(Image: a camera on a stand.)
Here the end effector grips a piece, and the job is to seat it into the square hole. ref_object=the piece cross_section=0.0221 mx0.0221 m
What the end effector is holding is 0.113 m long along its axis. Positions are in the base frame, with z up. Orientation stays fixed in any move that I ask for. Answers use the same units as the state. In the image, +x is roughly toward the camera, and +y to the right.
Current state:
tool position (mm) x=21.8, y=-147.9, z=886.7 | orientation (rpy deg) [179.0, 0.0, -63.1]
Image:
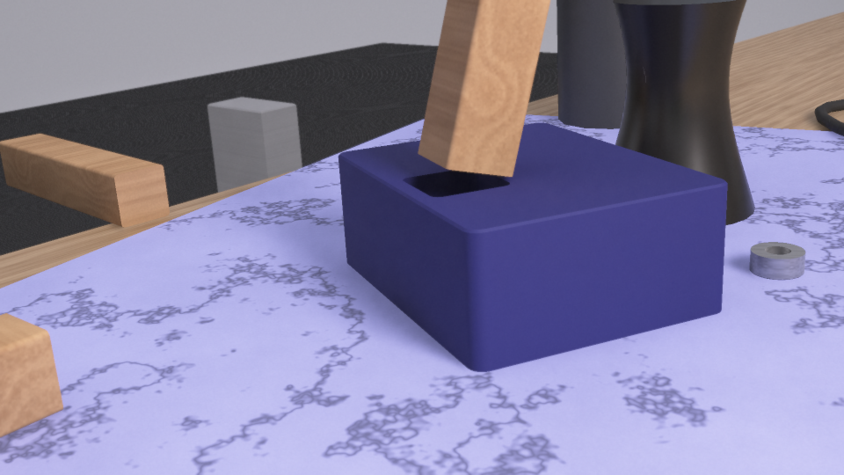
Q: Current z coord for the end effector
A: 886.7
